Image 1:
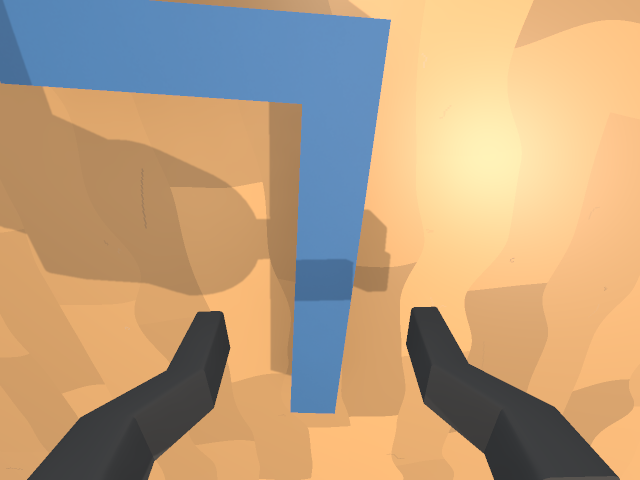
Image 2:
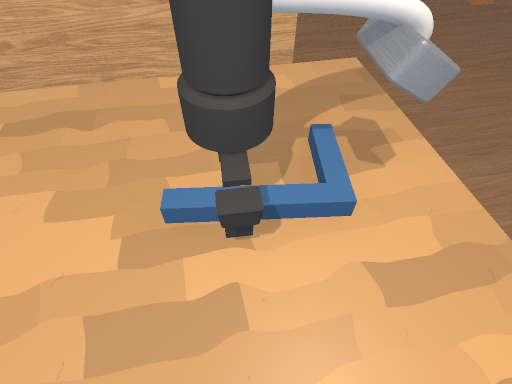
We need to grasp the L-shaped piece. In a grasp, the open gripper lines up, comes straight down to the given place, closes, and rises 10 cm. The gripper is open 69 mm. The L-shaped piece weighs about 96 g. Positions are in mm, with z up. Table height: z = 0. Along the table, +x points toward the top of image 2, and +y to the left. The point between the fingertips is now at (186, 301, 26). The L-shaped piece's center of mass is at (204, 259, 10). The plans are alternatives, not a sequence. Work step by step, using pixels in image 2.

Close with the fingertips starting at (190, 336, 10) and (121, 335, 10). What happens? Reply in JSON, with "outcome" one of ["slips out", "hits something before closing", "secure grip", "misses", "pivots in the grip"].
Open fingertips: (194, 199) and (184, 273)
Their height above the table: 10 mm
Way in: a finger hits the L-shaped piece at (181, 189).
Answer: {"outcome": "hits something before closing"}

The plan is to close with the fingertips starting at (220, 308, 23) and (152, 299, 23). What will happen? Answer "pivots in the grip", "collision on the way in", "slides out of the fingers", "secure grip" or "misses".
Open fingertips: (228, 163) and (235, 227)
Their height above the table: 23 mm
Way in: clear.
Between the pads: nothing. They close 3 mm short of it.
Answer: misses

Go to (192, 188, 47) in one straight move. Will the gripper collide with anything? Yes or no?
Path of the gripper's tip: (234, 190) to (377, 168)
Height above the table: 26 mm to 47 mm
Nothing is in the way.
Answer: No

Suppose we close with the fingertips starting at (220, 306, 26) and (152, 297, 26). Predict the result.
Open fingertips: (230, 161) and (238, 225)
Their height above the table: 26 mm
Way in: clear.
Between the pads: nothing. They close 5 mm short of it.
Answer: The fingers miss it, and close on air.

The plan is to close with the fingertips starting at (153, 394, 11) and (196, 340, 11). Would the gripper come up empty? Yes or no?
Open fingertips: (115, 234) and (191, 192)
Their height above the table: 11 mm
Way in: a finger hits the L-shaped piece at (195, 191).
Answer: Yes

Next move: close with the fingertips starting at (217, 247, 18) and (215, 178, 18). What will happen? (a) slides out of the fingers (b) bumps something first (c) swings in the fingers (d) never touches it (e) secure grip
Open fingertips: (296, 170) and (372, 172)
Their height above the table: 18 mm
Way in: clear.
The fingers overlap it by 3 mm from their tips.
Width at the pads: 22 mm
Once gripped, the pads press on it head-on.
Weight: about 96 g
Center of mass: (283, 186), 48 mm horizontally from the middle of where it's gripped
The pads can hold that.
Answer: e

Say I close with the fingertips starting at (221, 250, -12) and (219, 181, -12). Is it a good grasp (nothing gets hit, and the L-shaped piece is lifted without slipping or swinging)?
Open fingertips: (289, 189) and (359, 191)
Their height above the table: -12 mm
Way in: a finger hits the table at (291, 188).
Answer: No
